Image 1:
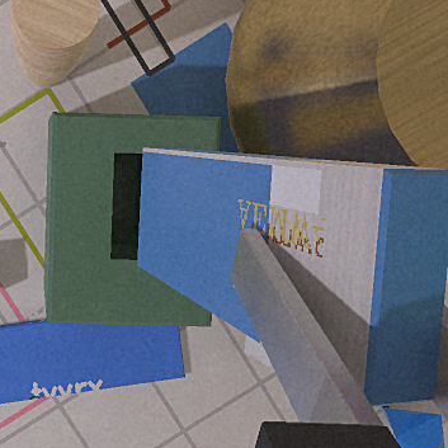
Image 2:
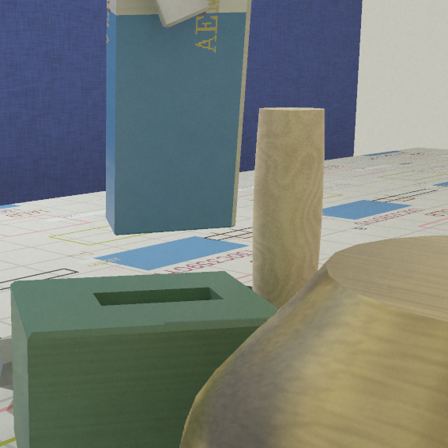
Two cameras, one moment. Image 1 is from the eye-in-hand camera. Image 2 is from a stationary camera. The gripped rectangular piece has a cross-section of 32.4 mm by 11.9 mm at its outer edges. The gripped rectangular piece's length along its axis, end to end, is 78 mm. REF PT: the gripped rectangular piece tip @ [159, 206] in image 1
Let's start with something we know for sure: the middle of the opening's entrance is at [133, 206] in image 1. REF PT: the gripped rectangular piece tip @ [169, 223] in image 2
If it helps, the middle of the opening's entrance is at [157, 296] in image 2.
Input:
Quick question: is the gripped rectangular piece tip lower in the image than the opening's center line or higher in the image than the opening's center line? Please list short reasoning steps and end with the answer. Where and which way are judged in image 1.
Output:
Tip at [159, 206], opening at [133, 206]
Gap along the axis ≈ 20.6 mm
Pushed straight in, it lands at [143, 199]
Its miss has a component of 7.1 px up in the image
Scale that way ≈ 3.16 px/mm
Offset = 7.1 / 3.16 = 2.2 mm
=> higher
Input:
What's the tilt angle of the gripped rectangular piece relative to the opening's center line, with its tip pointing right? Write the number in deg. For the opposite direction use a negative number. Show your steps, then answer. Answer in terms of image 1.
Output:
Tip at [159, 206]
50 mm back along its center line: [276, 245]
If it were straight, that would be at [224, 236]
The difference has a component of 55.0 px right
At about 5.4 px/mm, that's 55.0 / 5.4 = 10.2 mm
Its back end leans asin(10.2 / 50) = 12° that way, so its tip points left
=> -12
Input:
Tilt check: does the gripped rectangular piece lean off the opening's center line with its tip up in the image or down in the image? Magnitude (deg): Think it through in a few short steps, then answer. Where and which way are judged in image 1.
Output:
Tip at [159, 206]
50 mm back along its center line: [276, 245]
If it were straight, that would be at [224, 236]
The difference has a component of 10.4 px down in the image
At about 5.4 px/mm, that's 10.4 / 5.4 = 1.9 mm
Its back end leans asin(1.9 / 50) = 2° that way, so its tip points up in the image
=> up, 2 deg
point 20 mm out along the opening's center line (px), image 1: [146, 214]
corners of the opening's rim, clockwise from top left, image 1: [114, 152], [156, 153], [151, 260], [110, 259]
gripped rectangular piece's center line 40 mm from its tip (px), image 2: [175, 73]
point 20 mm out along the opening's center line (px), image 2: [158, 224]
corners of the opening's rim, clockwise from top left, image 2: [92, 293], [209, 287], [224, 299], [101, 305]
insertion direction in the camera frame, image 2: [0.00, 0.98, 0.19]
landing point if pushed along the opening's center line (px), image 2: [168, 298]
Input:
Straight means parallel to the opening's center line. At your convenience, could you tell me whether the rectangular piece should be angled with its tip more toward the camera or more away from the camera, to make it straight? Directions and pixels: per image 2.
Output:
Toward
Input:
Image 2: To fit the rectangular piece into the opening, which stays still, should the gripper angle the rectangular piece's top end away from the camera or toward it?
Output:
Angle the top end 12 degrees away from the camera.
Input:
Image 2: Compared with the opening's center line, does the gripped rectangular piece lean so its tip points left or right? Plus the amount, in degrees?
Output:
left, 1 deg
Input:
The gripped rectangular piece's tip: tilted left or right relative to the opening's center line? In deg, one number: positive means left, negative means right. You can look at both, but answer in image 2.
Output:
1
